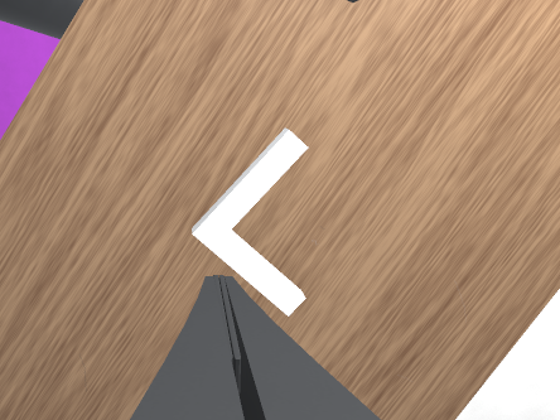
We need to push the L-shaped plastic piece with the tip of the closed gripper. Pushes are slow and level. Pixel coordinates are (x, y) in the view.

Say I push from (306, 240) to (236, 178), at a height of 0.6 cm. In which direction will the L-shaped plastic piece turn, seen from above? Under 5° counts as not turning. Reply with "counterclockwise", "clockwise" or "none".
counterclockwise
